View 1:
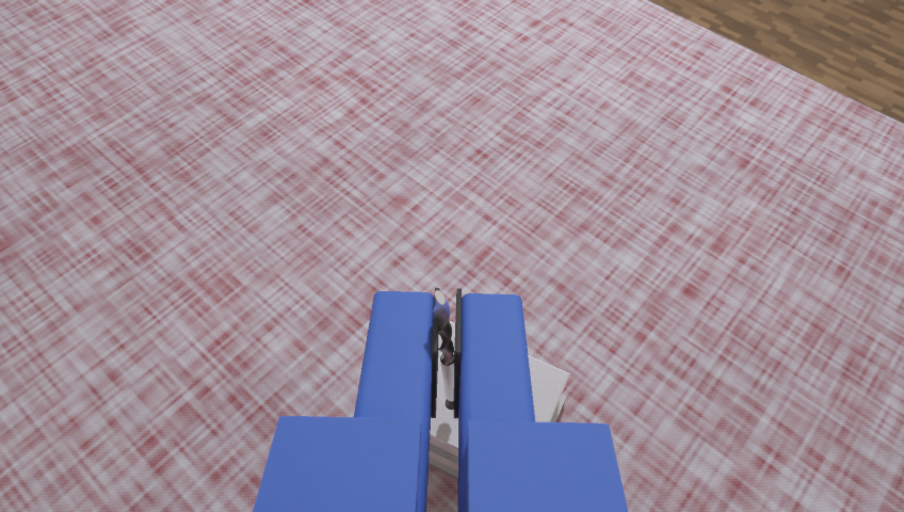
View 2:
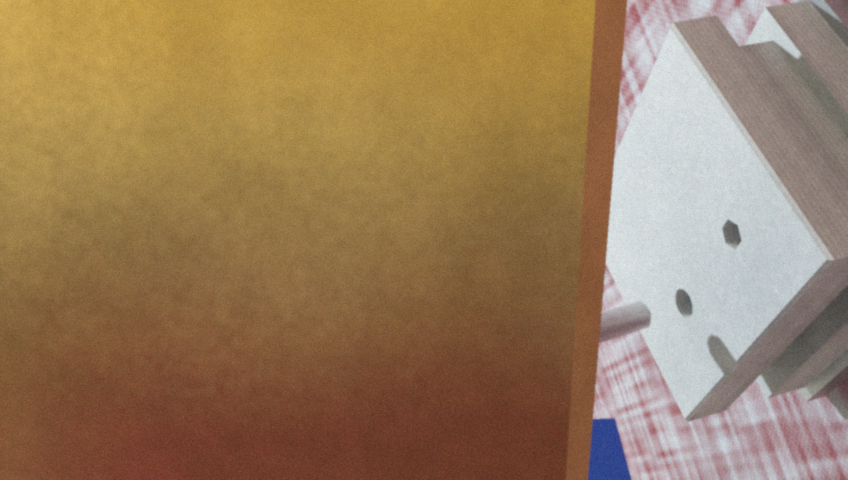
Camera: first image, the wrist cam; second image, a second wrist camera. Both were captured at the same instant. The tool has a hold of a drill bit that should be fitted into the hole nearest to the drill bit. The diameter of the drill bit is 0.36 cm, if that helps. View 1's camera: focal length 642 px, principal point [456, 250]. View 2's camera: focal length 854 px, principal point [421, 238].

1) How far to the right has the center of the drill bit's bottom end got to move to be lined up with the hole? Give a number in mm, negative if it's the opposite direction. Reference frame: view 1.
0
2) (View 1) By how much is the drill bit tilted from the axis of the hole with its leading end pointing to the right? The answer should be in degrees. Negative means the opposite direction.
4
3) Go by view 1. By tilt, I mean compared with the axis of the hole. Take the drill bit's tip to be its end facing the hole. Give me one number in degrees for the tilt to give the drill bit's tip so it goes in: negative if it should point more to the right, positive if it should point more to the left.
+4°
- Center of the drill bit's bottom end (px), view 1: [452, 395]
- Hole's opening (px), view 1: [451, 403]
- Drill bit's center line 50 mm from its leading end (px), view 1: [440, 300]
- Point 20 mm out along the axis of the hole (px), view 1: [453, 373]
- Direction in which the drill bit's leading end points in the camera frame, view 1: [0.04, 0.57, 0.82]
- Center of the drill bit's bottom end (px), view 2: [645, 313]
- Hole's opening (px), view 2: [683, 303]
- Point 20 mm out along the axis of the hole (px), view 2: [538, 340]
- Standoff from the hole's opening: 5 mm
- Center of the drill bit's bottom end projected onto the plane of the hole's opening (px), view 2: [683, 303]
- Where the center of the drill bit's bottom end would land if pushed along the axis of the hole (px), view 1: [451, 403]
